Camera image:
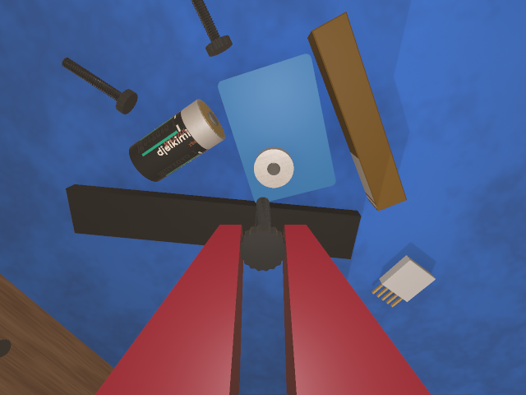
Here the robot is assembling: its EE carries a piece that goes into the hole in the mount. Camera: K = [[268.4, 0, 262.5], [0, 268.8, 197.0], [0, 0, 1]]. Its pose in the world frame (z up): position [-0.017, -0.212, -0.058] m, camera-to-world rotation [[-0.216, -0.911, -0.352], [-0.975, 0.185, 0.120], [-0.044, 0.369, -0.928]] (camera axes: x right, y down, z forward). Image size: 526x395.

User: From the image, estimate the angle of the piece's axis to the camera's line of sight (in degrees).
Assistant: 22

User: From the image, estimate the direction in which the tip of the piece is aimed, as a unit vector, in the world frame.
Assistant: [-0.01, 0.05, -1.00]

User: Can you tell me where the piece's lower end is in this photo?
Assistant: [262, 202]

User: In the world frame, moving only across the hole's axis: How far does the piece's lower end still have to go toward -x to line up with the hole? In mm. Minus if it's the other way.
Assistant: -7

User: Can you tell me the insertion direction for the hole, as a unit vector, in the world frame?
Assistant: [0.00, 0.00, -1.00]

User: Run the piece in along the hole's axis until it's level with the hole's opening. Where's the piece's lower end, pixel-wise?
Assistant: [265, 184]

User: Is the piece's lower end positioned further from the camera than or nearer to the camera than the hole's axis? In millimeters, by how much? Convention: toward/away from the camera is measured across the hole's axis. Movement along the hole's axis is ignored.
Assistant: 9 mm further

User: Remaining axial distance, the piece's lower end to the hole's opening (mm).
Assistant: 26 mm

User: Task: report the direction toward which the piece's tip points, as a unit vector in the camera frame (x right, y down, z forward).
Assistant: [0.00, -0.35, 0.94]

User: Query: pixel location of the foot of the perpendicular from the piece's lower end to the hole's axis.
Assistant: [273, 185]

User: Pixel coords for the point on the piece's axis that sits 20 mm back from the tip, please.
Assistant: [262, 222]

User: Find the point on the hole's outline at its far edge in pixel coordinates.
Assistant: [273, 175]

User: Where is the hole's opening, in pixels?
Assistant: [273, 169]
